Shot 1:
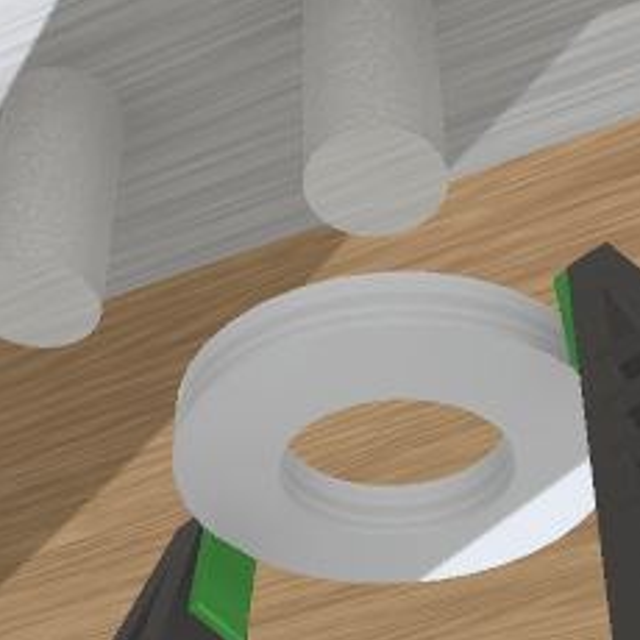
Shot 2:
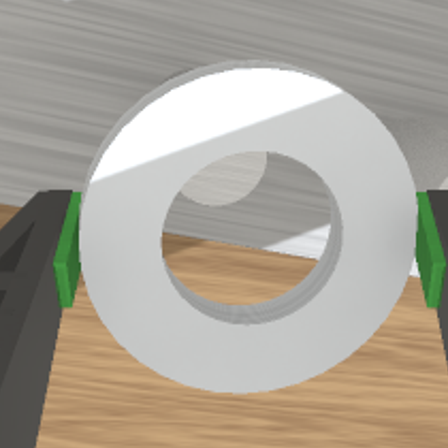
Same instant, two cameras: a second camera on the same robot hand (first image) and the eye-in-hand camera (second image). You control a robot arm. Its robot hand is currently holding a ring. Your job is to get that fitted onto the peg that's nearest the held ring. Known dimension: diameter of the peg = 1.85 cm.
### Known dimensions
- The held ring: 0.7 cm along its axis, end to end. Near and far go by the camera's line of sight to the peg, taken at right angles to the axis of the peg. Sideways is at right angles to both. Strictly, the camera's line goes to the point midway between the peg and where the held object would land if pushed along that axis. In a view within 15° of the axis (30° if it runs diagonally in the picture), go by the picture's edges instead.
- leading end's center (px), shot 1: x=394, y=421
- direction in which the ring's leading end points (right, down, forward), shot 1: [-0.04, -0.82, 0.57]
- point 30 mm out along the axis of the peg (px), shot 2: x=243, y=207
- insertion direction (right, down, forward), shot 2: [-0.16, -0.34, 0.92]
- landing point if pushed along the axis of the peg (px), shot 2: x=211, y=156
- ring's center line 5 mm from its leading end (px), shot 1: x=396, y=458
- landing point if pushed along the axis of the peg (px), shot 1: x=382, y=180
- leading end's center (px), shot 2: x=245, y=224
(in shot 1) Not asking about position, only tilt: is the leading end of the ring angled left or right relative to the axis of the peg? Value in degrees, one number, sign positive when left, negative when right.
0
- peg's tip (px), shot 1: x=375, y=184
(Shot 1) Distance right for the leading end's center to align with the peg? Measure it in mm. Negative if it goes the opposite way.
-0.9
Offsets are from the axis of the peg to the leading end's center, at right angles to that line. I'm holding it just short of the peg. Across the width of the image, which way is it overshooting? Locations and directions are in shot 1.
To the right.
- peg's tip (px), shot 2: x=216, y=157
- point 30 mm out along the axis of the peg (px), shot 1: x=384, y=366
